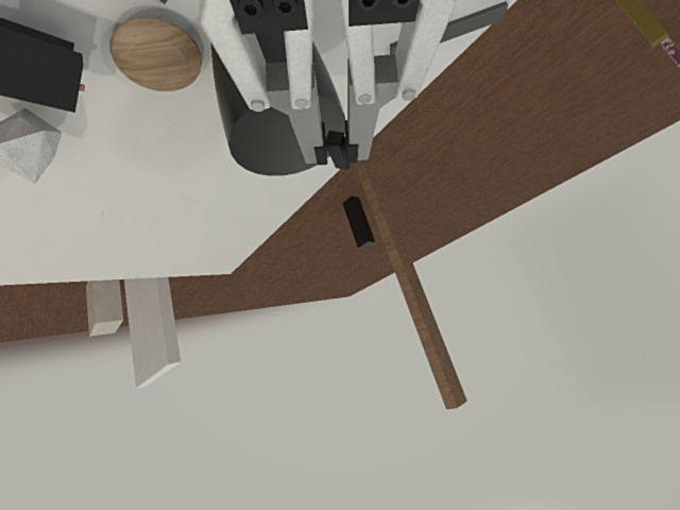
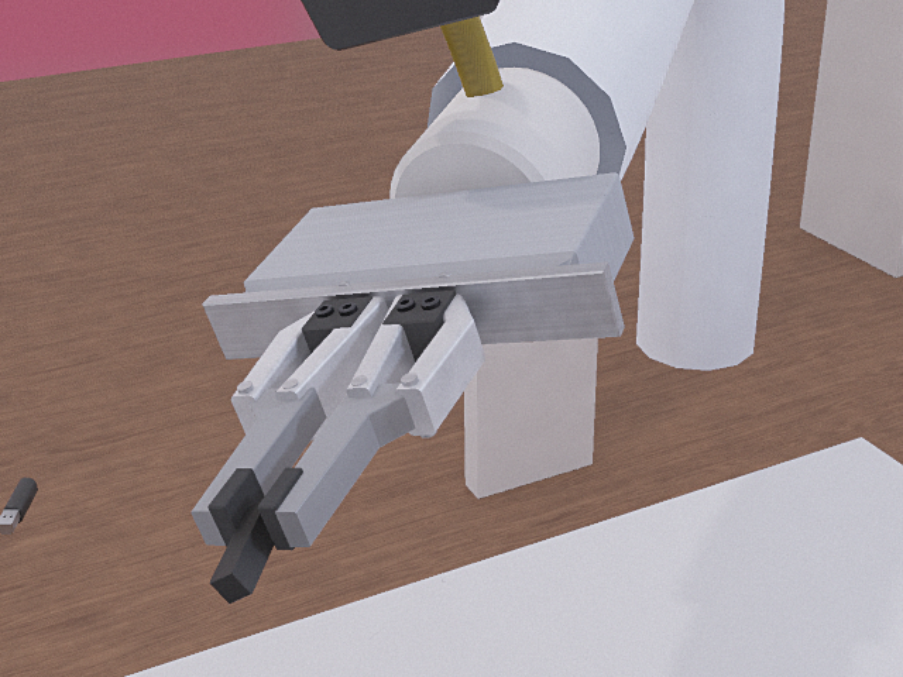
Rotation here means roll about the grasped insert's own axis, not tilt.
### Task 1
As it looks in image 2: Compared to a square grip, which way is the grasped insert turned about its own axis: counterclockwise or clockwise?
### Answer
Counterclockwise
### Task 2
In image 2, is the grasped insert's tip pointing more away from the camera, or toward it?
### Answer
Toward
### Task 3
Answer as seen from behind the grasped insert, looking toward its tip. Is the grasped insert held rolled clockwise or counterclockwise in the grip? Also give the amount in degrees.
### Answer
Clockwise, 20.0 degrees
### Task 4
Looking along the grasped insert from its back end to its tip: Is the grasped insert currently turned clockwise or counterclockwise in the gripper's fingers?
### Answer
Clockwise
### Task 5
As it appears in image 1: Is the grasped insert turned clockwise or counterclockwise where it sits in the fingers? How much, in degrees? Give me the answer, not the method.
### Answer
Clockwise, 20.0 degrees
